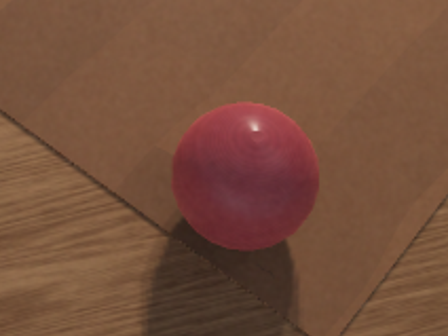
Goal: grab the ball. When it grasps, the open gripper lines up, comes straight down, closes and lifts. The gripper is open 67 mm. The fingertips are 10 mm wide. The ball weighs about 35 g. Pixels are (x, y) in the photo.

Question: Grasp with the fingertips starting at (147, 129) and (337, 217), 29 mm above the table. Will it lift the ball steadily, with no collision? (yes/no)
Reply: yes
